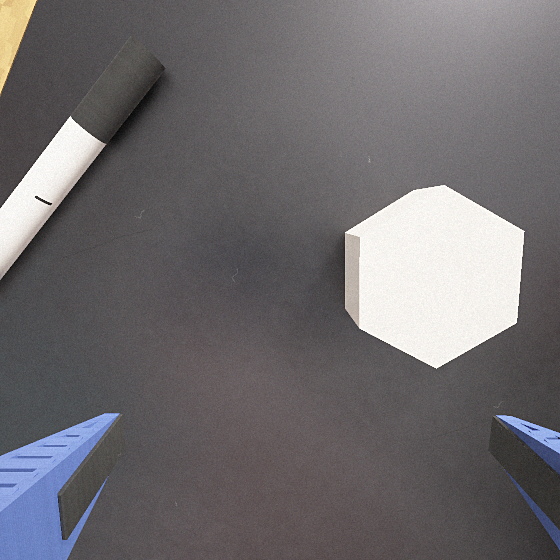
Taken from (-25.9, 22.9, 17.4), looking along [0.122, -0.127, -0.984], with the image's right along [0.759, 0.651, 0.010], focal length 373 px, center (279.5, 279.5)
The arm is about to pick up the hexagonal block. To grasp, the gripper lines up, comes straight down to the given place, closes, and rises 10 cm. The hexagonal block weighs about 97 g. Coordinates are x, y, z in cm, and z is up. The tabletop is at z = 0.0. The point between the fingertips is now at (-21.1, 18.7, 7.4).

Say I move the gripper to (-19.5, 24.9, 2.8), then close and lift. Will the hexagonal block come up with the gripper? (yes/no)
yes

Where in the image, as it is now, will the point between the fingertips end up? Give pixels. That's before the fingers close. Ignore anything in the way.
(431, 281)
